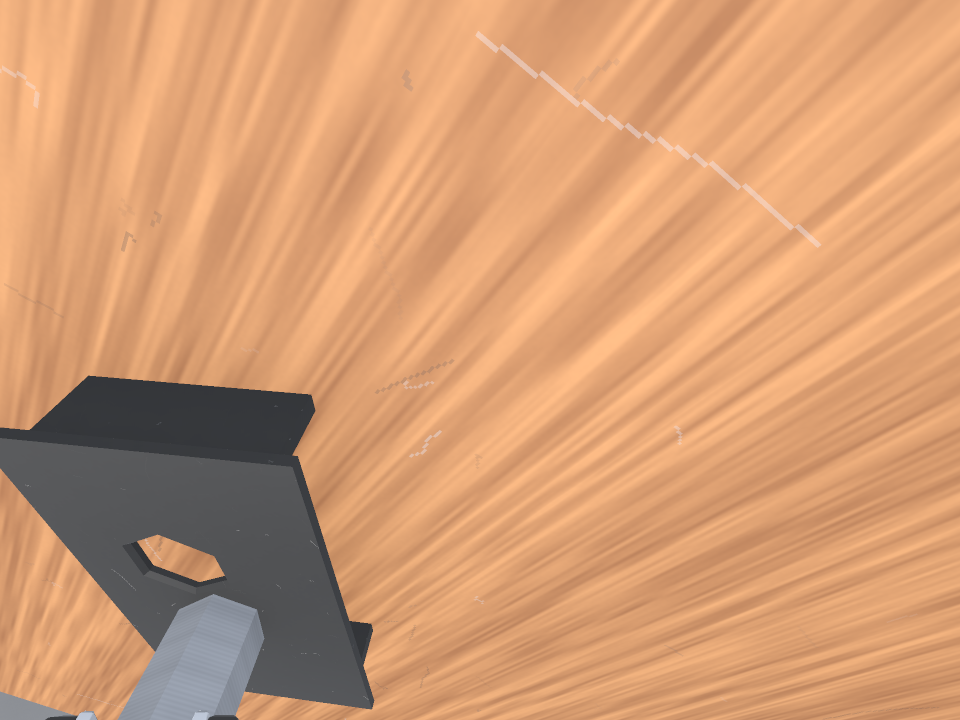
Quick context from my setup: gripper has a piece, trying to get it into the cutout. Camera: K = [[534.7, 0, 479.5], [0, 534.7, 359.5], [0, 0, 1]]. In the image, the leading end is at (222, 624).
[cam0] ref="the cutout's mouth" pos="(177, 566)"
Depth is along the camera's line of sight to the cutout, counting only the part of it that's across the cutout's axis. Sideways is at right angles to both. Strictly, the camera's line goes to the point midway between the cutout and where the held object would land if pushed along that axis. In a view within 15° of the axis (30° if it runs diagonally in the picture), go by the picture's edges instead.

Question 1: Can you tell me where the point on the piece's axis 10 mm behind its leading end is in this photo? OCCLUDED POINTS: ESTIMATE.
(193, 687)

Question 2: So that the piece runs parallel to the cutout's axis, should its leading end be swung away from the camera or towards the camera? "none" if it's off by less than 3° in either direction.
Towards

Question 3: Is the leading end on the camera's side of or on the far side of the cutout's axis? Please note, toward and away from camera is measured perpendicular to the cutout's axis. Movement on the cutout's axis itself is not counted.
Far side

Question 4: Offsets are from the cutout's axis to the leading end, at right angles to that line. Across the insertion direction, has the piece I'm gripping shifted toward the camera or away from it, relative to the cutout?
It has shifted away from the camera.

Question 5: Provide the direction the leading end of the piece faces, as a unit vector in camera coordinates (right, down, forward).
[-0.01, -0.46, 0.89]

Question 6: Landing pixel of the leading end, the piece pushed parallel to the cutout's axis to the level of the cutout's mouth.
(227, 614)
